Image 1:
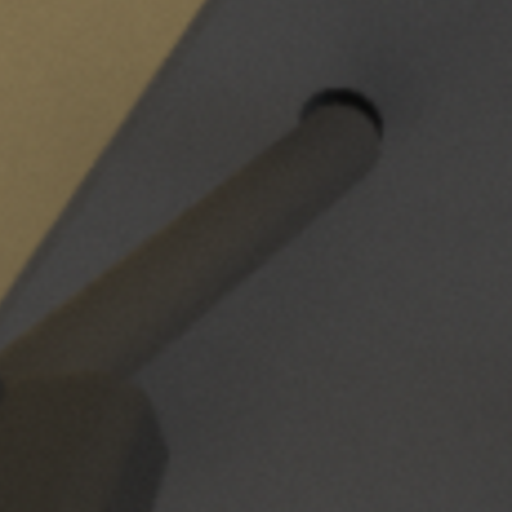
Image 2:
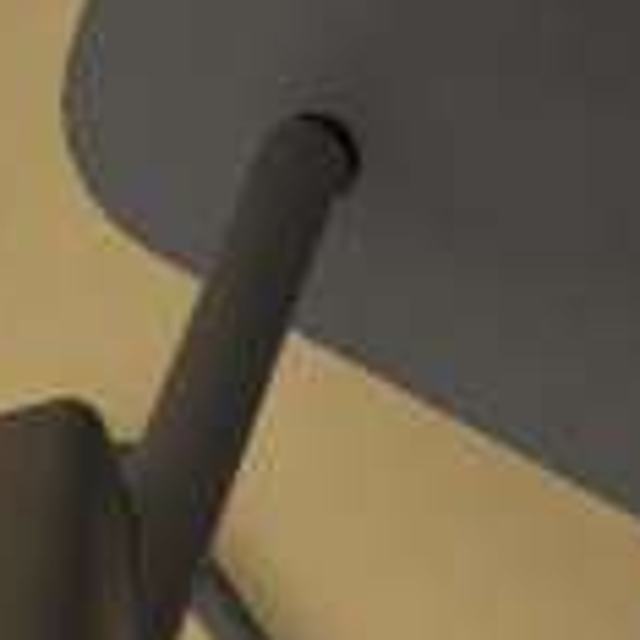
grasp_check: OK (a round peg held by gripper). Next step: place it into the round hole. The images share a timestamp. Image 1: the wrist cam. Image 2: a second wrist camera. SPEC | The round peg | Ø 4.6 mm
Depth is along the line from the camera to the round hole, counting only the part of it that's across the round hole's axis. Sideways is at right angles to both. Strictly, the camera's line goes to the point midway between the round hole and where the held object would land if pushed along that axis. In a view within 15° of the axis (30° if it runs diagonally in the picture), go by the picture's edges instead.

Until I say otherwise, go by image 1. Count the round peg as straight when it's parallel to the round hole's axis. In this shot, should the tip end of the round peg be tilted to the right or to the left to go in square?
It should be tilted to the left.
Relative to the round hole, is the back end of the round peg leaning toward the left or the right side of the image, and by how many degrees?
Toward the left side, 9 degrees
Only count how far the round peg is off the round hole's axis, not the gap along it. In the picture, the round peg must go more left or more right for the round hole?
More left
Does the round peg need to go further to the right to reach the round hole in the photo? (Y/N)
N
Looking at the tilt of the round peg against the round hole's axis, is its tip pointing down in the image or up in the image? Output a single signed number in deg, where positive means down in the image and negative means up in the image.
0
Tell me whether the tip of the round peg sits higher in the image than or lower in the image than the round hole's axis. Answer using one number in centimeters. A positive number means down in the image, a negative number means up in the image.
0.0
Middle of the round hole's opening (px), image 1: (340, 126)
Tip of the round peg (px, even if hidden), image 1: (347, 138)
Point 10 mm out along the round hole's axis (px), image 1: (276, 201)
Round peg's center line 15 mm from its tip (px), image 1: (198, 258)
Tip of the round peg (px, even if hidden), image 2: (303, 154)
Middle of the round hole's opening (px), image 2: (317, 159)
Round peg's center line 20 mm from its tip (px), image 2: (213, 393)
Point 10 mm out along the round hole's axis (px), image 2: (268, 238)
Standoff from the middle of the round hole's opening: 0.2 cm
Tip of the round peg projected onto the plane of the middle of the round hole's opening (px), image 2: (312, 140)
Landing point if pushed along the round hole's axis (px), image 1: (358, 125)
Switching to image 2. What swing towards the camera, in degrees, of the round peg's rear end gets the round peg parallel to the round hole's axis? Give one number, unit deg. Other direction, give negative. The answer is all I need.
7
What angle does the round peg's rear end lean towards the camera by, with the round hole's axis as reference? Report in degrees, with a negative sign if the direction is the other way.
-7
